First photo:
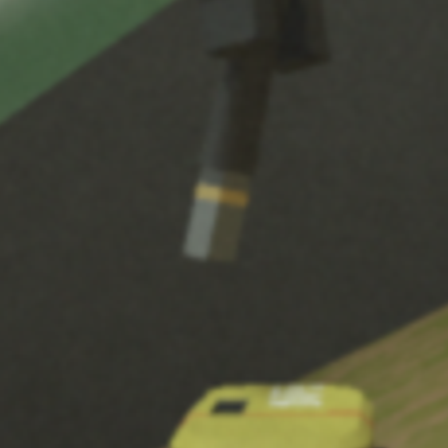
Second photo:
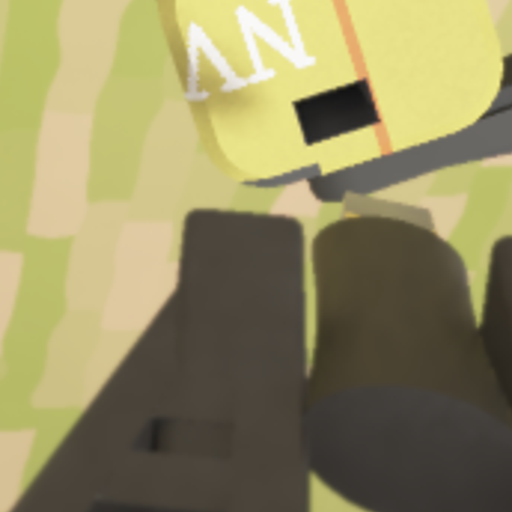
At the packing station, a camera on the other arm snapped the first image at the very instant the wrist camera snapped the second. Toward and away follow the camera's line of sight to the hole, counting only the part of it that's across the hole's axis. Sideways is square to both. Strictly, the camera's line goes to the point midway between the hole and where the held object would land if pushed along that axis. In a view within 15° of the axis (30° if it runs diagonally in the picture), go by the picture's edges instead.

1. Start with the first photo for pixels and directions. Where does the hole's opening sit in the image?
[229, 406]
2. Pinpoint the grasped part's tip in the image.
[209, 258]
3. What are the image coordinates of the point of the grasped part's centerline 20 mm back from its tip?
[235, 131]
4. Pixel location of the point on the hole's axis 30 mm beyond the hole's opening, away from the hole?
[232, 208]
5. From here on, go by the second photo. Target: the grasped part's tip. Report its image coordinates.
[382, 223]
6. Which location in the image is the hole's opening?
[336, 112]
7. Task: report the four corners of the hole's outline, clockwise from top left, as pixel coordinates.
[292, 102], [365, 78], [379, 122], [306, 145]
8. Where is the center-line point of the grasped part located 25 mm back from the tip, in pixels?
[394, 304]
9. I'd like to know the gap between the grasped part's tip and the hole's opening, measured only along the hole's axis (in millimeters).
22.3
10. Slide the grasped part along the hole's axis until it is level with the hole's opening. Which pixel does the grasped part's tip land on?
[344, 144]
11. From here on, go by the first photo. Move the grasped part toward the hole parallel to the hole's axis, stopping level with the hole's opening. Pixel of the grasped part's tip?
[206, 406]
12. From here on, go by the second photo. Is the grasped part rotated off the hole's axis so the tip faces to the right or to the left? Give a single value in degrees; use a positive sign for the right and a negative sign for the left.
+3.9
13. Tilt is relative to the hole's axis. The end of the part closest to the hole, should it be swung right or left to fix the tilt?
It should be swung left.
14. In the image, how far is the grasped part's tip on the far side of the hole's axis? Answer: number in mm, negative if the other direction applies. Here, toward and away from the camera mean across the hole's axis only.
+3.6
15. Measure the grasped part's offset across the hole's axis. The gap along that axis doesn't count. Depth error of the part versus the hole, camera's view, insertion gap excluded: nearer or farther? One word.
farther
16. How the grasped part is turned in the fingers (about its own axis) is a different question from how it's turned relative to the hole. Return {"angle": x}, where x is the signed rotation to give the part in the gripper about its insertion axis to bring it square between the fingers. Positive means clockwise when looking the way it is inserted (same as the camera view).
{"angle": -6.4}
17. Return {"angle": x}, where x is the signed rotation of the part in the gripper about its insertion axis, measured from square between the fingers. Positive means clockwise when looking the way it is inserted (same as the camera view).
{"angle": 6.4}
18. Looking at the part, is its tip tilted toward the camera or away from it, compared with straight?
away
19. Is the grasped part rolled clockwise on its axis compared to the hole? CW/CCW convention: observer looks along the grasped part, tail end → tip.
Yes
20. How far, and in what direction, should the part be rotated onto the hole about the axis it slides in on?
28.2 degrees counterclockwise
